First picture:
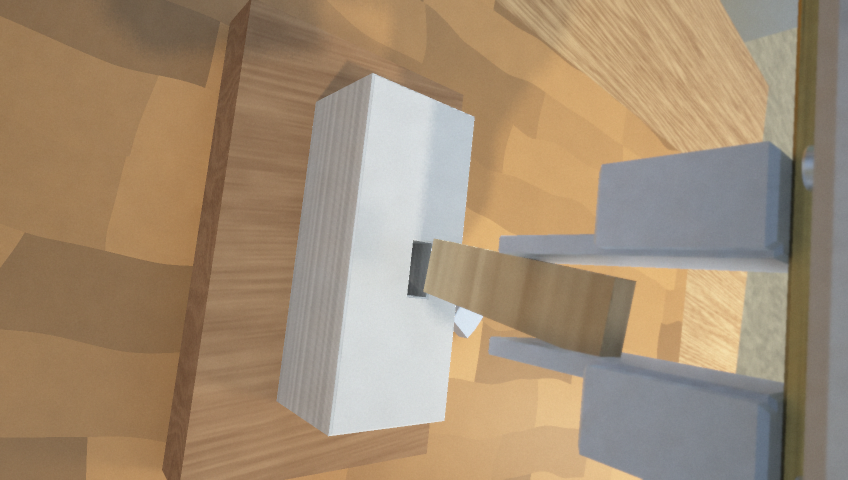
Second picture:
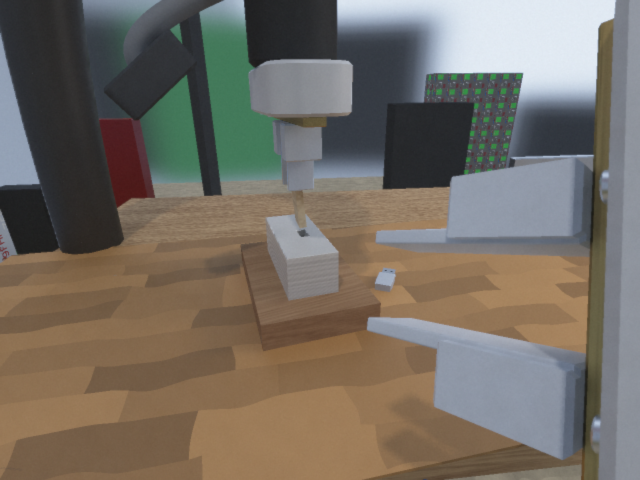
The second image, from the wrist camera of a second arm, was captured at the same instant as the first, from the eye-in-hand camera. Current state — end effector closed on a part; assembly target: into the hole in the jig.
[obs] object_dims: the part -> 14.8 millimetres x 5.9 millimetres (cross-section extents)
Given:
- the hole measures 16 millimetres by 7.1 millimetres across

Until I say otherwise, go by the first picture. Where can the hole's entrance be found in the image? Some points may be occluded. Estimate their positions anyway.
(420, 269)
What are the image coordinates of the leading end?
(437, 266)
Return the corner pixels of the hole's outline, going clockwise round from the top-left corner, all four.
(414, 240), (432, 243), (427, 297), (408, 295)
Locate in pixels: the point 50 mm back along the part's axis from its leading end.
(581, 310)
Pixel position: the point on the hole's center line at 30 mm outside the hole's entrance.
(498, 274)
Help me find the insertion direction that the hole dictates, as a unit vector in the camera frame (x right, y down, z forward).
[-0.63, 0.00, 0.78]
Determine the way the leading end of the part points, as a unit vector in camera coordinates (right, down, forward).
[-0.51, -0.12, 0.85]
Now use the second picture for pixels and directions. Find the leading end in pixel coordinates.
(301, 223)
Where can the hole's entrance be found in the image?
(302, 233)
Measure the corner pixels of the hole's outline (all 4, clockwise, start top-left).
(296, 230), (304, 229), (309, 235), (300, 236)
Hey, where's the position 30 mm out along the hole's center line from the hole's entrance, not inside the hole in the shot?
(301, 198)
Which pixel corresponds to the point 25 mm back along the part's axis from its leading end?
(297, 196)
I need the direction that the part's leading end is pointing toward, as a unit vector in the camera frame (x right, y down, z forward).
[0.08, 0.84, 0.53]
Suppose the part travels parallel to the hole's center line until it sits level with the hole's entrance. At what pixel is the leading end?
(301, 232)
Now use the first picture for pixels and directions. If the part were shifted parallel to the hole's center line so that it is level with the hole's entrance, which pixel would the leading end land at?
(419, 265)
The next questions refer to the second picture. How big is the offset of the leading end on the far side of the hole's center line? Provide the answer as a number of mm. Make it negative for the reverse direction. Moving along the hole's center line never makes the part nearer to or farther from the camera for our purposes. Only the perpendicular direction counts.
0.8
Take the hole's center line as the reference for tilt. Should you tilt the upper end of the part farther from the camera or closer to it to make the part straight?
farther
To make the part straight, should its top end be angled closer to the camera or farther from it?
It should be angled farther from the camera.
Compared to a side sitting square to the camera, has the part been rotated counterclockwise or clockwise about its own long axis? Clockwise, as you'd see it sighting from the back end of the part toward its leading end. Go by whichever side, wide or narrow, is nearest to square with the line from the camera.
counterclockwise
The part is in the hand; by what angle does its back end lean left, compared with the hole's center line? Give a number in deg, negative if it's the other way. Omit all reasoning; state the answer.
5
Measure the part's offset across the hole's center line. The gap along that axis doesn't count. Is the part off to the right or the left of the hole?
It's off to the left.
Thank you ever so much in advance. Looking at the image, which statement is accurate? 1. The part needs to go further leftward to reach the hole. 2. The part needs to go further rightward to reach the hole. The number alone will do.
2
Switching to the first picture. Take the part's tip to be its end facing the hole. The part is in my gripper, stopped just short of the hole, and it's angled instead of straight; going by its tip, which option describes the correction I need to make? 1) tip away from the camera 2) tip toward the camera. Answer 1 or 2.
2
